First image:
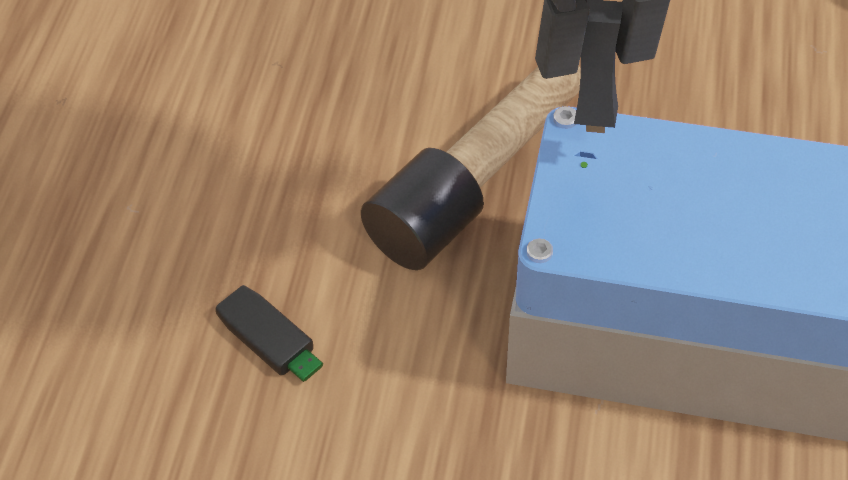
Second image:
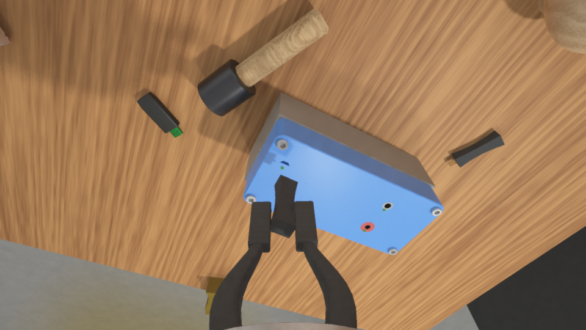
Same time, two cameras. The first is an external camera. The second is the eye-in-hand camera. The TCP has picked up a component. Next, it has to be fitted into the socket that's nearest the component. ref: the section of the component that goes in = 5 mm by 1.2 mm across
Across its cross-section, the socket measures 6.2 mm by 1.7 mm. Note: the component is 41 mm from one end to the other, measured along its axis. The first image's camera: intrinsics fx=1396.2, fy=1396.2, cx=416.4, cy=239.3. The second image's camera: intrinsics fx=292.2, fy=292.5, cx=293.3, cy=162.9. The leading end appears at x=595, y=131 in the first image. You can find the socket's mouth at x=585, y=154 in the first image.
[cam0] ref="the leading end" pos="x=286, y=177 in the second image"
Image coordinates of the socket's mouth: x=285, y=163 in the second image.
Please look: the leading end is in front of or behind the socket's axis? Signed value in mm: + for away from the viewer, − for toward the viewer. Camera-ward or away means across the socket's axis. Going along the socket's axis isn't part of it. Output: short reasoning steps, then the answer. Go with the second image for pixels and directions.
The second image: leading end at x=286, y=177, socket at x=285, y=163
The first image: leading end at x=595, y=131, socket at x=585, y=154
Let g be the gap along the axis, d the offset away from the second image's camera, and s the offset to the right in the second image
s ≈ 1.1 mm
In the second image it looks 8.3 mm out along the axis: 0.57 g + 0.82 d = 8.3
In the first image it looks 6.4 mm out along the axis: 0.64 g - 0.71 d + 0.29 s = 6.4
Solving: g = 11.7 mm, d = 2.0 mm
Answer: 2.0
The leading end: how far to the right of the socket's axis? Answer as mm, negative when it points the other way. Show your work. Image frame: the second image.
Leading end at x=286, y=177, socket at x=285, y=163
Gap along the axis ≈ 11.7 mm
Pushed straight in, it lands at x=286, y=165
Its miss has a component of 1.8 px to the right
Scale that way ≈ 1.67 px/mm
Offset = 1.8 / 1.67 = 1.1 mm
Answer: 1.1
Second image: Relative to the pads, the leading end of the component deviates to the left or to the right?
Right
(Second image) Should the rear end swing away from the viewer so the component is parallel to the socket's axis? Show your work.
If it were straight, the component would be seen about 38° from end-on
It's seen about 33° from end-on
Its rear end leans 38 - 33 = 5° toward the viewer, so its leading end points away from the viewer
Answer: Yes
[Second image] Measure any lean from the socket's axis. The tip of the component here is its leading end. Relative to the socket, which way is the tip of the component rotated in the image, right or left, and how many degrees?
Right, 2 degrees
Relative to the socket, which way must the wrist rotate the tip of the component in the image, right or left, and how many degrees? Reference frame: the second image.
Left, 2 degrees
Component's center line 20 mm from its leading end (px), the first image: x=597, y=75
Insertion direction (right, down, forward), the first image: [0.02, 0.59, 0.81]
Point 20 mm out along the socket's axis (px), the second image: x=284, y=184
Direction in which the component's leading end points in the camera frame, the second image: [0.03, -0.51, 0.86]
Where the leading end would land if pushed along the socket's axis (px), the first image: x=591, y=159
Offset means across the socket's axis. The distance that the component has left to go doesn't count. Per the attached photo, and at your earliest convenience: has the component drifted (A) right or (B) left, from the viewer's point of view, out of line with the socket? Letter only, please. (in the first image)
A
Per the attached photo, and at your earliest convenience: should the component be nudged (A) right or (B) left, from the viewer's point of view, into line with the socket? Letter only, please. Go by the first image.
B
